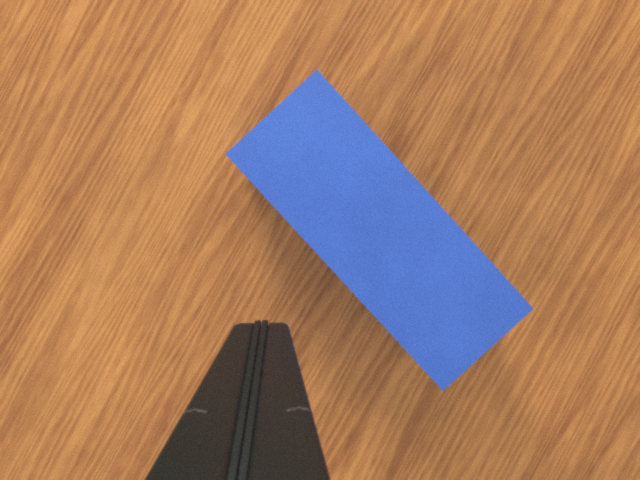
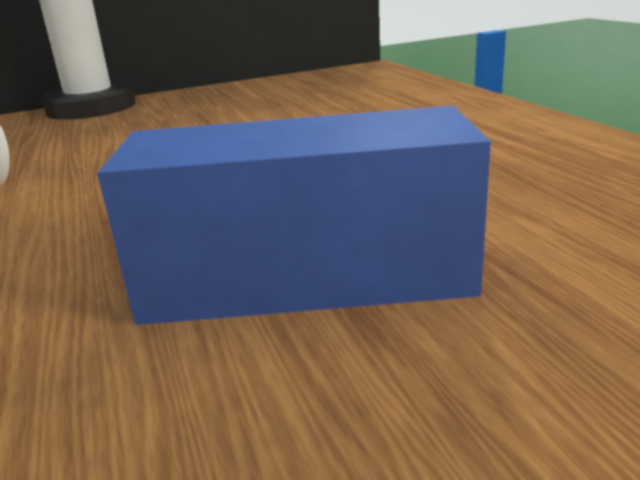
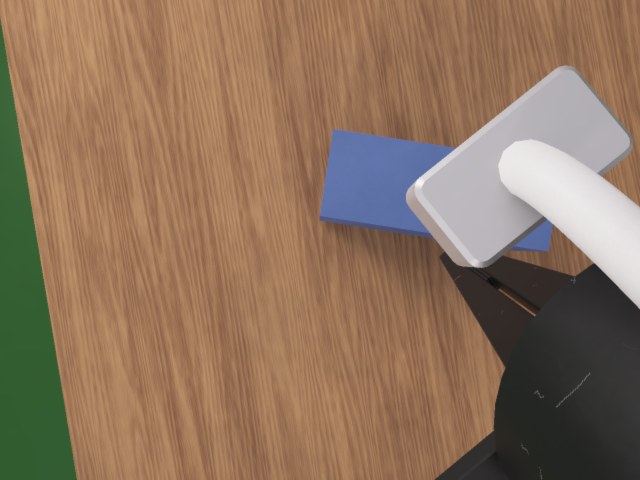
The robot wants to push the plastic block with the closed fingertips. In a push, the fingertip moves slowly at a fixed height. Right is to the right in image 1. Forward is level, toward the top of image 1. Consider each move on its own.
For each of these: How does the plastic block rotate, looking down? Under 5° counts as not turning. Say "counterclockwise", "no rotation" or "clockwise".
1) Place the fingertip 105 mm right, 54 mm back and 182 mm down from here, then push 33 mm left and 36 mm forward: no rotation
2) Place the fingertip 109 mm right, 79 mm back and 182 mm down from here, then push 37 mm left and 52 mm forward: no rotation
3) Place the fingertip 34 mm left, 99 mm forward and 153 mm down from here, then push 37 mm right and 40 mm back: no rotation
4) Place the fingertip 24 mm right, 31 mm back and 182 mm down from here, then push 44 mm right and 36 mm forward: counterclockwise
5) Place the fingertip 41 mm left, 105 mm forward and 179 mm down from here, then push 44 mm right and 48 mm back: no rotation
